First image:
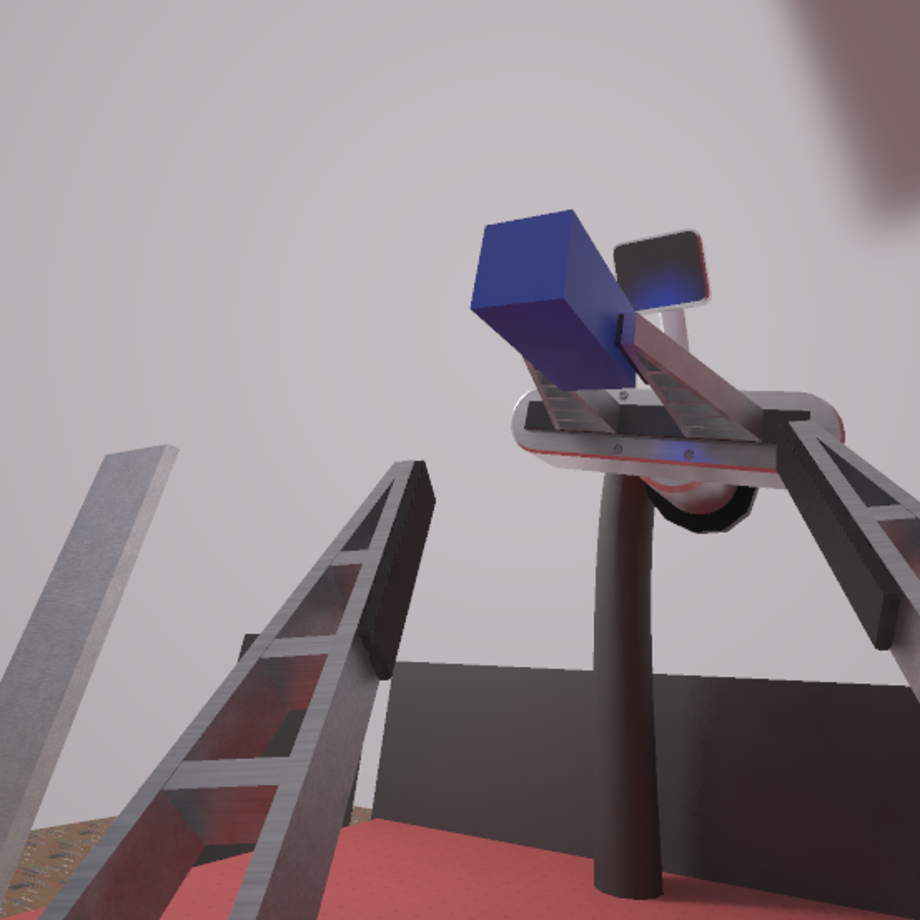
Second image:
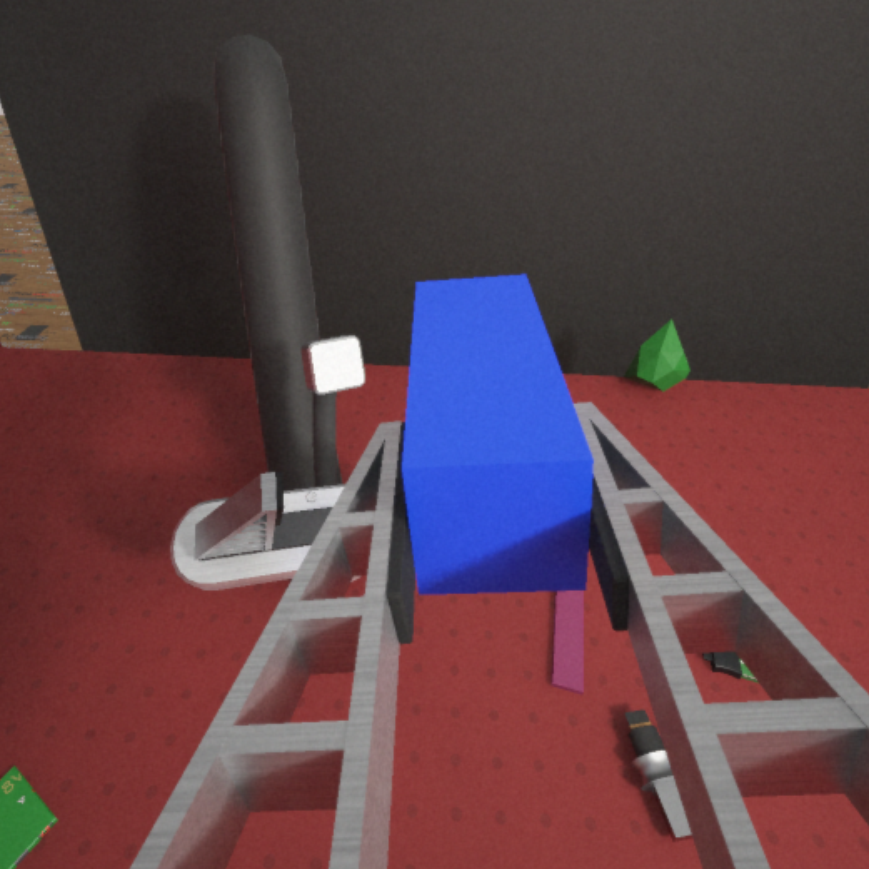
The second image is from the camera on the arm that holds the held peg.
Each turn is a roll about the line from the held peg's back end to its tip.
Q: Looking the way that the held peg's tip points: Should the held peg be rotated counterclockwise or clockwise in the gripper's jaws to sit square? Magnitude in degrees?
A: 3° counterclockwise
